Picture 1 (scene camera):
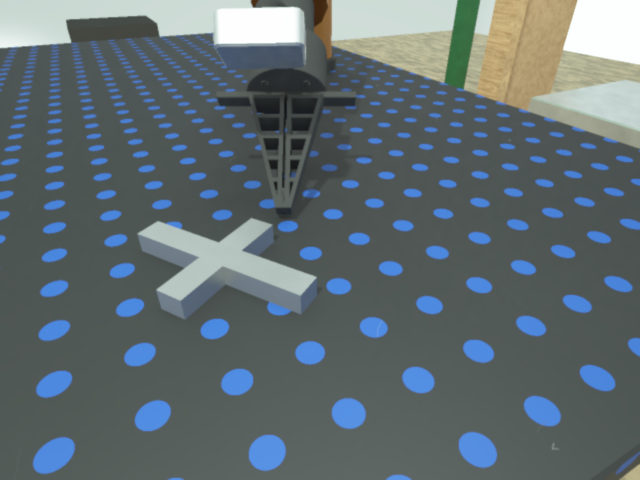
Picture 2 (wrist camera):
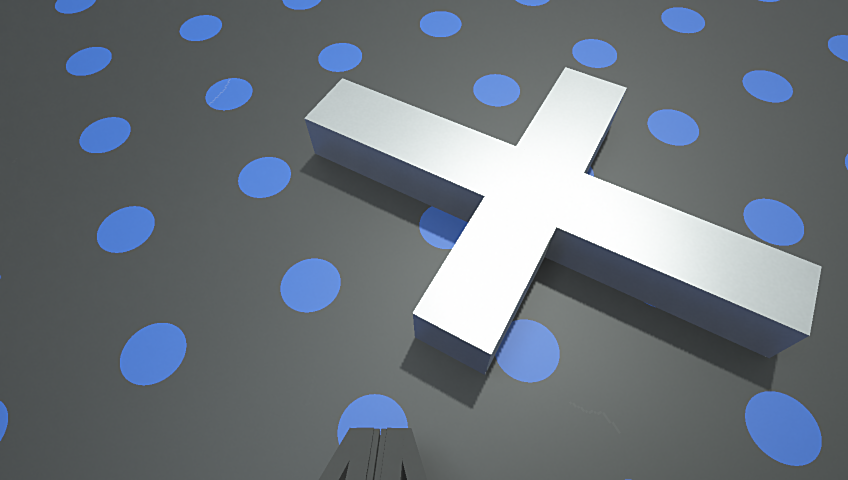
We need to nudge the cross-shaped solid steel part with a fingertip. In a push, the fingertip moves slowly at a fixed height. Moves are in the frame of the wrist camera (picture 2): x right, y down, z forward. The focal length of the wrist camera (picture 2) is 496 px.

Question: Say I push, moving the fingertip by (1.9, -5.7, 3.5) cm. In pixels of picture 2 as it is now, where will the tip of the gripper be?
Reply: (464, 183)

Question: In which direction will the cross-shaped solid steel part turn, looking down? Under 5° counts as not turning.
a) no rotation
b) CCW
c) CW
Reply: c
